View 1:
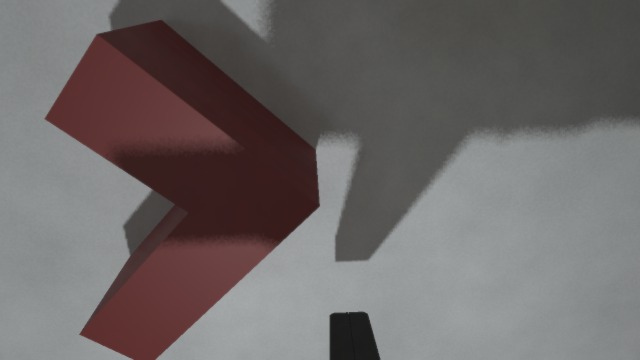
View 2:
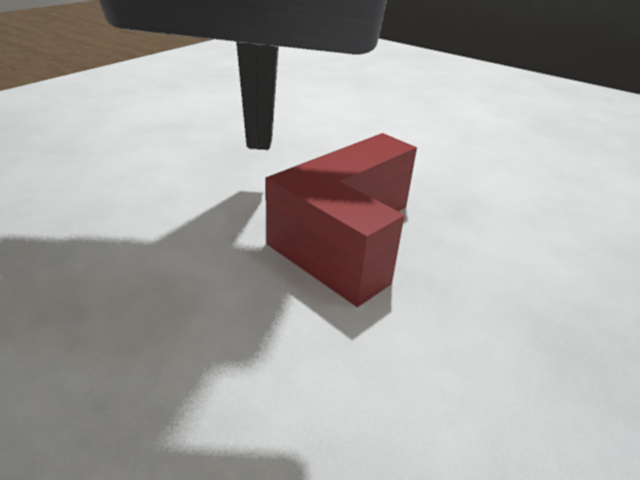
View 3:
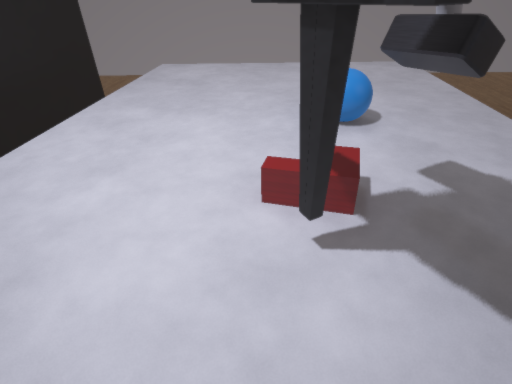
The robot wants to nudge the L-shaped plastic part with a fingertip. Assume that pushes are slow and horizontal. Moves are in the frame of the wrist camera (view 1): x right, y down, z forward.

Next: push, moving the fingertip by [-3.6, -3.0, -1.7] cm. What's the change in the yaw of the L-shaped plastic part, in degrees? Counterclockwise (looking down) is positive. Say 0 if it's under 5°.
0
